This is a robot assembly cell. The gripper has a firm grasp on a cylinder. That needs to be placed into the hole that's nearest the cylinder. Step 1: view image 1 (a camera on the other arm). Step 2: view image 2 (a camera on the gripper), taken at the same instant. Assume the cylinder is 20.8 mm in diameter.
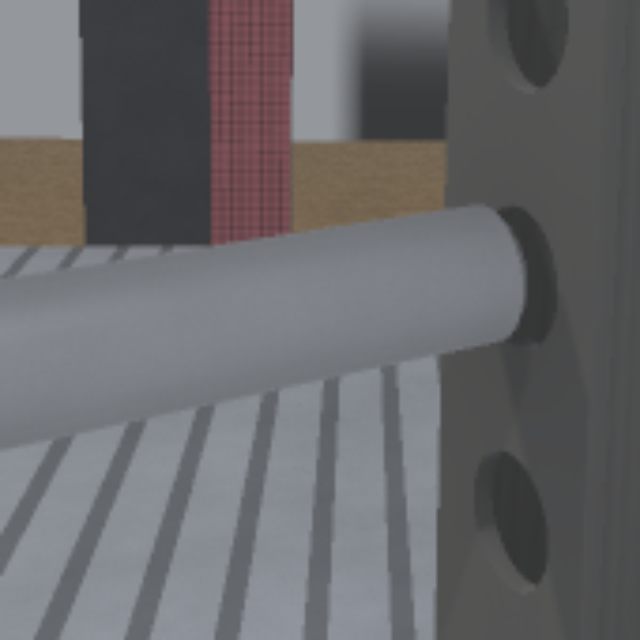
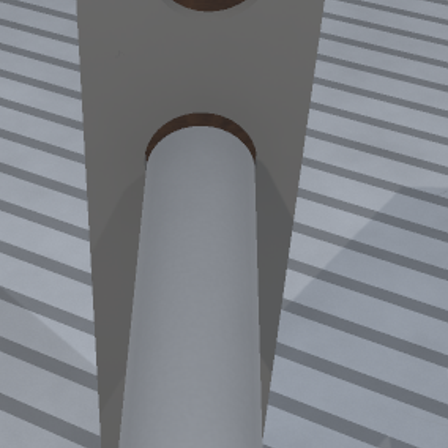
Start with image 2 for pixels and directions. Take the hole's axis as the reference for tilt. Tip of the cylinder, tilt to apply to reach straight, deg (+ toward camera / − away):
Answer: -2°
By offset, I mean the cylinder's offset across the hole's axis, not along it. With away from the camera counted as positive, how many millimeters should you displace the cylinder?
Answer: 2 mm
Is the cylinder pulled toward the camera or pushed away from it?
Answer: pulled
